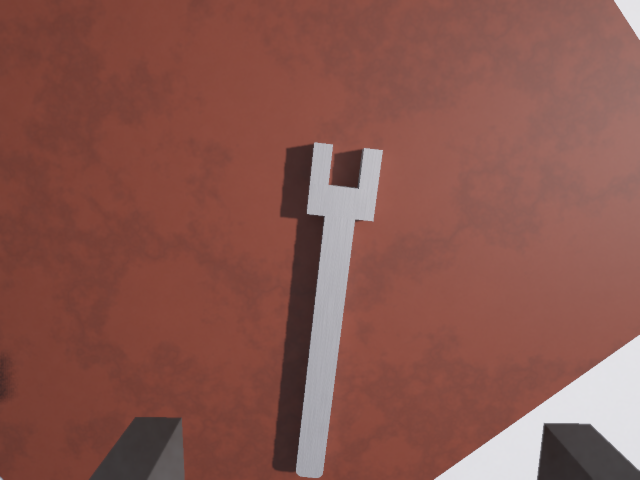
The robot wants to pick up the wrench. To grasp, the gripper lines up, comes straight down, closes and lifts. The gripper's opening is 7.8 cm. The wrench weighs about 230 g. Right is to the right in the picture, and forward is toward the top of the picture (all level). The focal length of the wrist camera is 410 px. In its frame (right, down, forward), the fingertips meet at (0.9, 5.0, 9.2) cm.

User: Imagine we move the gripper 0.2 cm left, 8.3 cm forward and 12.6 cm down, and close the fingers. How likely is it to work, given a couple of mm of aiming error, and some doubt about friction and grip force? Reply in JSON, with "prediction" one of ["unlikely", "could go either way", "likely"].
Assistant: {"prediction": "could go either way"}
